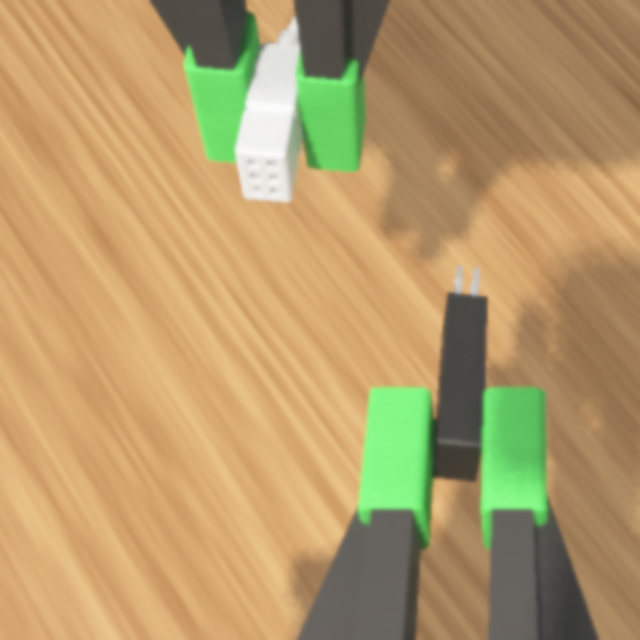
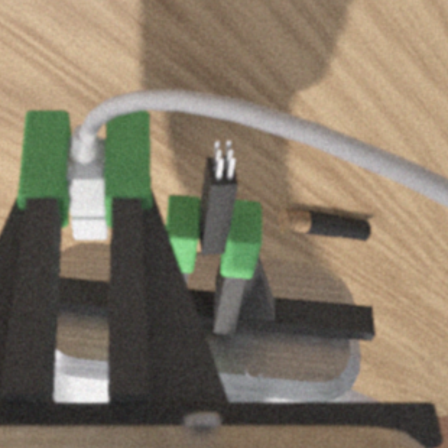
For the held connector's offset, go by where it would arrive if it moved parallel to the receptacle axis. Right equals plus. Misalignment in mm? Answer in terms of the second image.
27 mm

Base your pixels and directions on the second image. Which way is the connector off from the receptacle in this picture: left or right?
right

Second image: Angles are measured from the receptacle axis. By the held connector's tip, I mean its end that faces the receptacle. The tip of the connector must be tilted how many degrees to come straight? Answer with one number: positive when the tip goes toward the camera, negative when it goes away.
+7°

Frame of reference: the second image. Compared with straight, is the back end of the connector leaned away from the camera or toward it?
Toward the camera

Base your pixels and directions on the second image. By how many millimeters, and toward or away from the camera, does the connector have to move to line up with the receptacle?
20 mm toward the camera.
